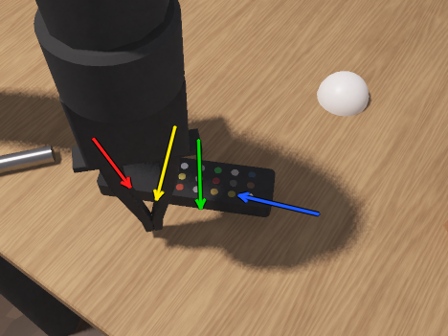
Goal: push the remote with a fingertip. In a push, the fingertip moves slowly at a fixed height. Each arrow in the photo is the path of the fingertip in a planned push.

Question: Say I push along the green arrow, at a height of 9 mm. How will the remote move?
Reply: It slides, and turns clockwise by about 35° (seen from above).
